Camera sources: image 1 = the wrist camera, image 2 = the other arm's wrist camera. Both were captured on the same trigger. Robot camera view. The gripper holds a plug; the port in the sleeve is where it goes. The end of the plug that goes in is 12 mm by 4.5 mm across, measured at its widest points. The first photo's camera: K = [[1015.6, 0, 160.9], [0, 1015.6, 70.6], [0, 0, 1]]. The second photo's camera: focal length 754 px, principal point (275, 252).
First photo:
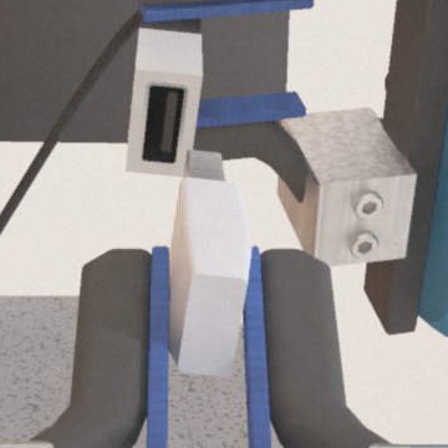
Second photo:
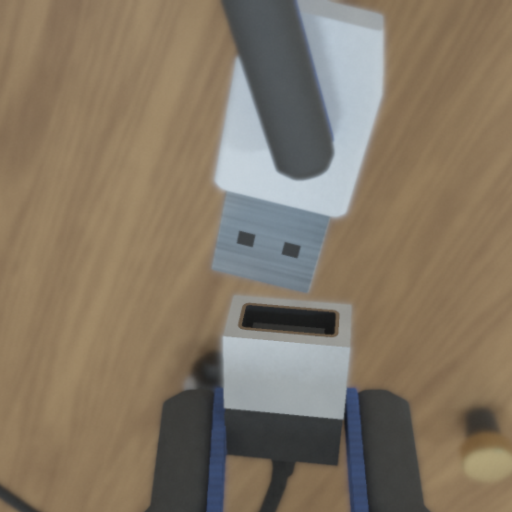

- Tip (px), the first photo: (197, 192)
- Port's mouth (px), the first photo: (162, 125)
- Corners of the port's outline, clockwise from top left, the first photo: (149, 84), (185, 88), (175, 163), (141, 160)
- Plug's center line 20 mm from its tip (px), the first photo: (205, 266)
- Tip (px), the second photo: (262, 272)
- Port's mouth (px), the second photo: (289, 319)
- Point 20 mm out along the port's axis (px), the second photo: (294, 188)
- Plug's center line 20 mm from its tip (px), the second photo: (297, 124)
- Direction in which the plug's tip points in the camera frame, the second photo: [-0.20, 0.80, 0.57]
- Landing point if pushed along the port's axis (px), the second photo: (261, 342)
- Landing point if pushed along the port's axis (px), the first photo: (196, 147)

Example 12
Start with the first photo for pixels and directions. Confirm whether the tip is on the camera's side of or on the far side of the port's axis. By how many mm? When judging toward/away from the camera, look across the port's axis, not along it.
3.7 mm to the far side

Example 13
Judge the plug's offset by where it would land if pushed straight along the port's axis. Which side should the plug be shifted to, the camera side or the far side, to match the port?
The camera side, 3.7 mm.

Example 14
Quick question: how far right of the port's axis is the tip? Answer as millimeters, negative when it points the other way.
4.8

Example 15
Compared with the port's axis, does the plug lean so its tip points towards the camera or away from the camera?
Away

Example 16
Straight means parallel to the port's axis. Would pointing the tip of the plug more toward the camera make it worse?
No

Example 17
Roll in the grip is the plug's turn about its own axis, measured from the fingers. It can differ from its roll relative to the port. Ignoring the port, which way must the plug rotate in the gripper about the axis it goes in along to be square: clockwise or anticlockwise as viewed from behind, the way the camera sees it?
anticlockwise

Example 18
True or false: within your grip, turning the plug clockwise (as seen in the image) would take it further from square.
True

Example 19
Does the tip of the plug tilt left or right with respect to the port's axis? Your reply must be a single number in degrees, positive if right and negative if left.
-2

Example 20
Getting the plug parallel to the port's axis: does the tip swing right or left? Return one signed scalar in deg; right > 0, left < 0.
2

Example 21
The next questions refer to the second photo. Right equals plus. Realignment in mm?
3.6 mm

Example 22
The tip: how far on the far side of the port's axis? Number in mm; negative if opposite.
-4.8

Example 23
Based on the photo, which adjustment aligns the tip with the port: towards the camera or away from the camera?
Away
